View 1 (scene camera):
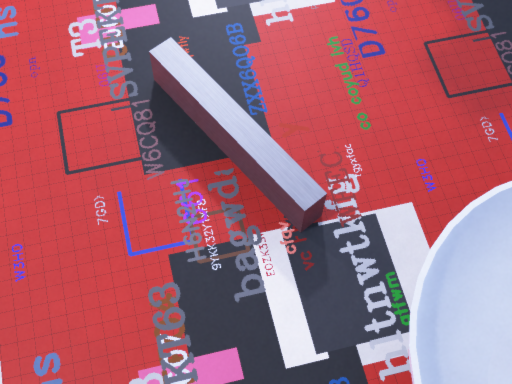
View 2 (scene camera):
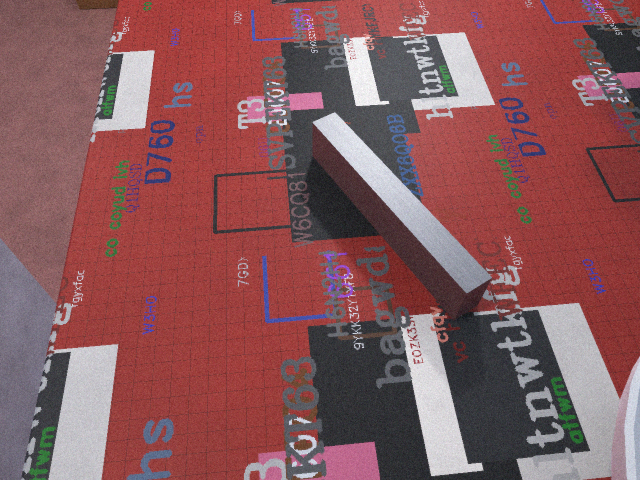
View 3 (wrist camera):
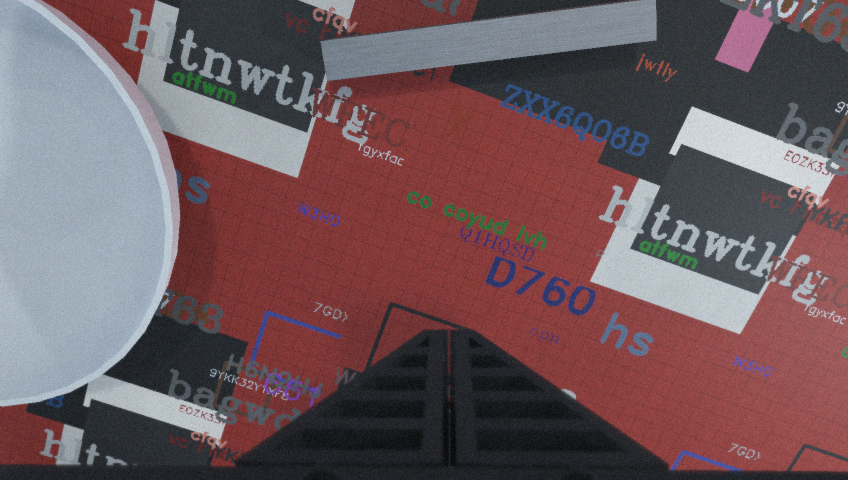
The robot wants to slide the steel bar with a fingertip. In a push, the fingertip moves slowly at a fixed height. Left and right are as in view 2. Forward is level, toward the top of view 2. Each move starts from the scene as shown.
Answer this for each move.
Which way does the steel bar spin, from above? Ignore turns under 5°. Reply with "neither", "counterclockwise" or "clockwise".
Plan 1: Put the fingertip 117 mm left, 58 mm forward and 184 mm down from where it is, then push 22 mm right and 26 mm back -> neither
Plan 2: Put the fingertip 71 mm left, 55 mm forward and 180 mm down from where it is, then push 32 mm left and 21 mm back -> counterclockwise
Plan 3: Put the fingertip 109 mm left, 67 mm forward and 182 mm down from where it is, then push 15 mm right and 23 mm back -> neither
